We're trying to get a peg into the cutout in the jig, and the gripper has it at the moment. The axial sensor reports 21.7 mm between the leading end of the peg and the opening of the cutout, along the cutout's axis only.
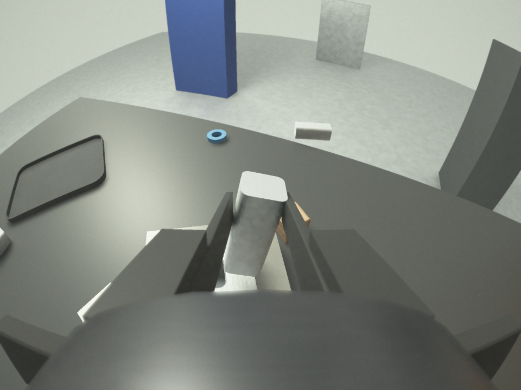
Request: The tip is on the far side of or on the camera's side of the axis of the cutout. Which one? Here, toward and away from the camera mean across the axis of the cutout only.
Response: camera's side

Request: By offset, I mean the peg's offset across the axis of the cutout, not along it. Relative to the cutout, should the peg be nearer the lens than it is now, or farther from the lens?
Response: Farther

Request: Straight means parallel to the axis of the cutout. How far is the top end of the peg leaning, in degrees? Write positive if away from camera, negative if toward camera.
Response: +8°

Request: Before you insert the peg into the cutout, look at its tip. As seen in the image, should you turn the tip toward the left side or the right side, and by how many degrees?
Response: The right side, 15 degrees
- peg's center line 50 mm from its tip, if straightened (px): (238, 213)
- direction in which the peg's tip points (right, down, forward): [-0.23, 0.81, 0.54]

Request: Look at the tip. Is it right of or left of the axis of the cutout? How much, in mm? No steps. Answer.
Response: right, 25.8 mm

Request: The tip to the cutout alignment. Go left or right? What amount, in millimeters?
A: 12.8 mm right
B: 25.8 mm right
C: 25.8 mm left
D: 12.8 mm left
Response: C
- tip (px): (242, 261)

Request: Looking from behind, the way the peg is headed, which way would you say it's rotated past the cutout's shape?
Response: Clockwise.

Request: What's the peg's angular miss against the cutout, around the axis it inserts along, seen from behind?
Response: 10 degrees clockwise
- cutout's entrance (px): (208, 273)
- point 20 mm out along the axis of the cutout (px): (203, 260)

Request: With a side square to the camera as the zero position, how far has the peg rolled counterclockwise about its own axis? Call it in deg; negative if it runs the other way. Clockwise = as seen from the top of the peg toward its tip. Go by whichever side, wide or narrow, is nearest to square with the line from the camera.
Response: 10
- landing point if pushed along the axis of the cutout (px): (243, 275)
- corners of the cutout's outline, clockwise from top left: (191, 261), (222, 257), (226, 286), (192, 289)
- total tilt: 17°
